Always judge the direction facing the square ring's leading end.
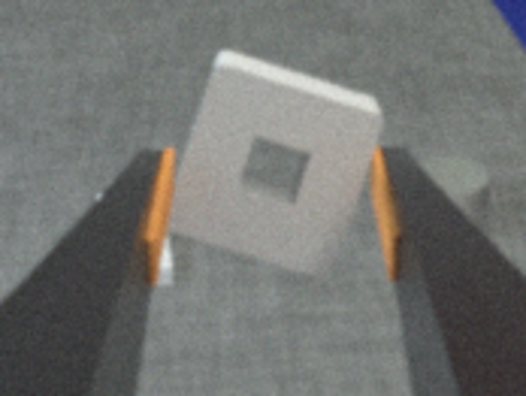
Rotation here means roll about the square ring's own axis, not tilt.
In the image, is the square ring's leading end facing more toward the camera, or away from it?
Away

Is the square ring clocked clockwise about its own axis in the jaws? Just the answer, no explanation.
No
